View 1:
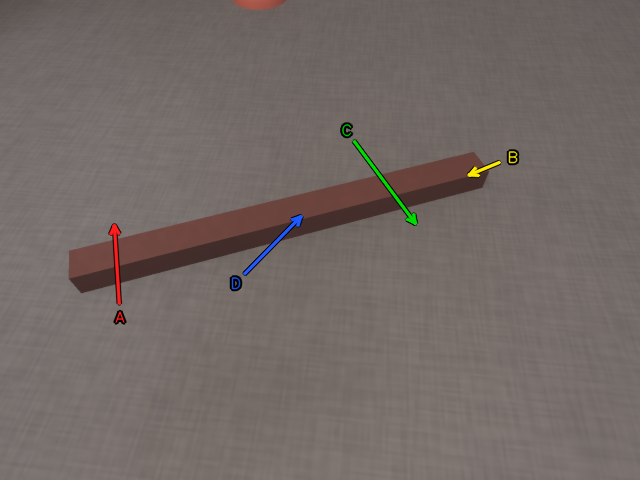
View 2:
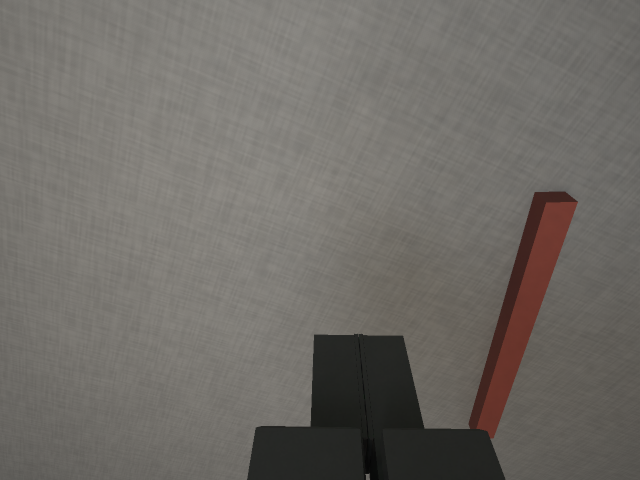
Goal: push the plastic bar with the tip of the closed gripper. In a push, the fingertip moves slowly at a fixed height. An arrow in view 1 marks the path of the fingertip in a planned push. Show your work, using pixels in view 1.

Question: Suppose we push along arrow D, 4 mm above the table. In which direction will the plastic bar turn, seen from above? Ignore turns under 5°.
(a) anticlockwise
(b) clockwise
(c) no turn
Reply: Center of mass: (294, 216)
Path: (244, 273) to (300, 216)
Looking along the push, its line passes 1 mm right of the center of mass.
That leaves almost no lever to turn it.
Answer: c
